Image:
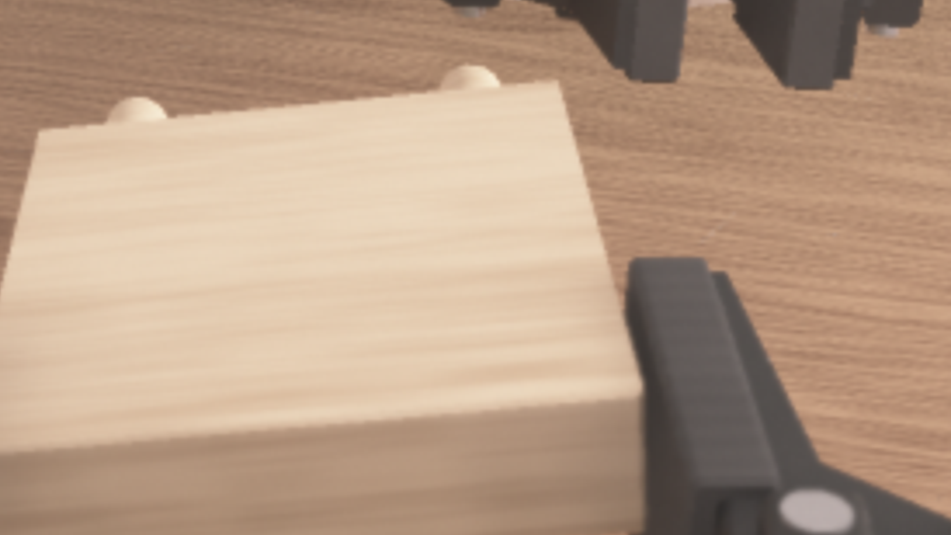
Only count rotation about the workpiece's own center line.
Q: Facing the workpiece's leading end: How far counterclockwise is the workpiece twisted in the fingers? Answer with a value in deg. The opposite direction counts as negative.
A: -6

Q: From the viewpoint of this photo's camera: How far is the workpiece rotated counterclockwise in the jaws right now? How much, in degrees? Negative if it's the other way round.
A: 6

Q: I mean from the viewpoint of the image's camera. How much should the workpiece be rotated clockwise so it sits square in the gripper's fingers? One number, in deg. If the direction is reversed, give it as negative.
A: 6
